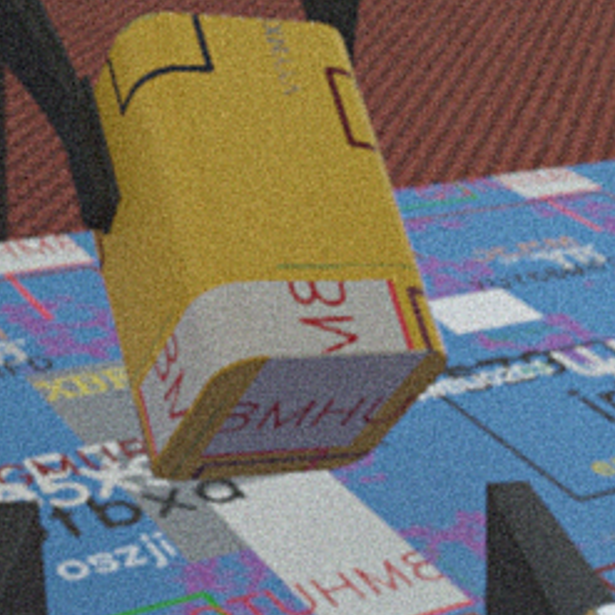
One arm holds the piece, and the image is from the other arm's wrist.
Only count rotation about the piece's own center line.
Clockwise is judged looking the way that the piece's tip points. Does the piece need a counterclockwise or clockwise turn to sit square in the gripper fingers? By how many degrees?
Clockwise, 6°
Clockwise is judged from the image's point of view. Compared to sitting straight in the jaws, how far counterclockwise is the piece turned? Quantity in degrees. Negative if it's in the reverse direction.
-6
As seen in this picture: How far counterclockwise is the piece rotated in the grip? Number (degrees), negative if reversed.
-6
